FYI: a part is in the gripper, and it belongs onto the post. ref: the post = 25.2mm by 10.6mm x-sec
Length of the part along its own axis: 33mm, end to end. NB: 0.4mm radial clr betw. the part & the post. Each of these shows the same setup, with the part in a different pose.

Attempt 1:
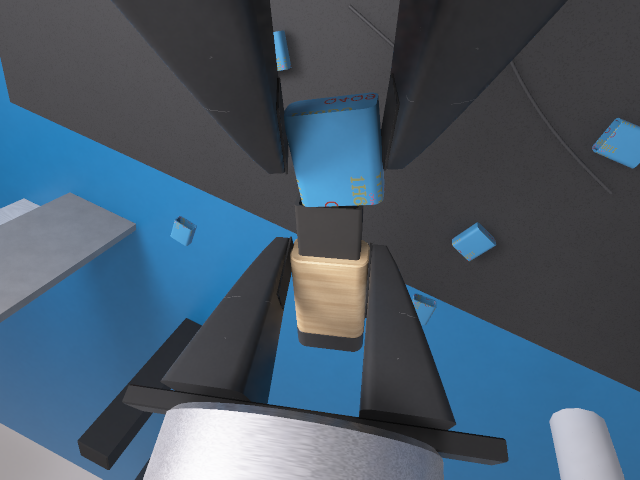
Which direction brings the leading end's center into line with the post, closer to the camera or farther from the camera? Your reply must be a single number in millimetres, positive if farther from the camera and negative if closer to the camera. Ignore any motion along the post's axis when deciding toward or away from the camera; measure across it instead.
0.3

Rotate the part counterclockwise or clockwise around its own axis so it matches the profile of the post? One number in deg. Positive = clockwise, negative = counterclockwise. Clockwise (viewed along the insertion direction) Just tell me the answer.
-2

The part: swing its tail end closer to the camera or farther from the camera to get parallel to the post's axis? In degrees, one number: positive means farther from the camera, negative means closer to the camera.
-1

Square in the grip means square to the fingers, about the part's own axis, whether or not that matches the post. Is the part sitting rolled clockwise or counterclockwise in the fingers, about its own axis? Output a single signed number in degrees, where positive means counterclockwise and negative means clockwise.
-13

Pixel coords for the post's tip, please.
(329, 200)

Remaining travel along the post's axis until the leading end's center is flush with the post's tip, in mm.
2.2 mm

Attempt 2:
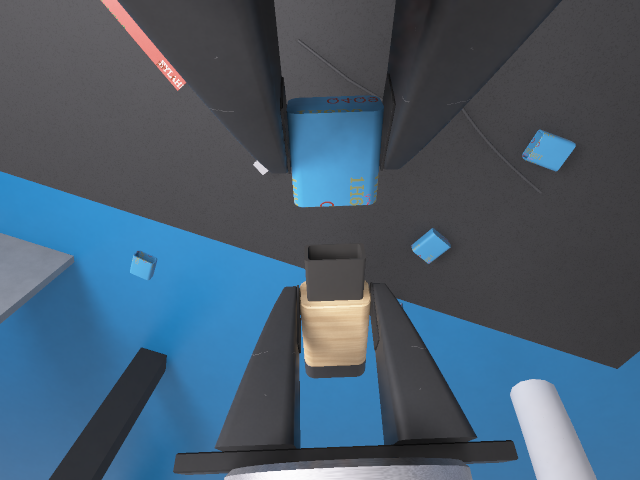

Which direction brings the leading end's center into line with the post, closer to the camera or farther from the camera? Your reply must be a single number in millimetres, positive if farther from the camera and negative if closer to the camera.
0.0

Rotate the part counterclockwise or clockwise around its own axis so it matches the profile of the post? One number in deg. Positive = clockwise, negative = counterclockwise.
0

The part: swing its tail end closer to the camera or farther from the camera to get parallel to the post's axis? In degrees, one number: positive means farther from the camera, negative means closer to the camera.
0

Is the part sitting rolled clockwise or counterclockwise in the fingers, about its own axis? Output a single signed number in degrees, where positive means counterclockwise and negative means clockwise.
0

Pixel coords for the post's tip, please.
(334, 251)

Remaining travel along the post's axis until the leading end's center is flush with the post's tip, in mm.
27.4 mm
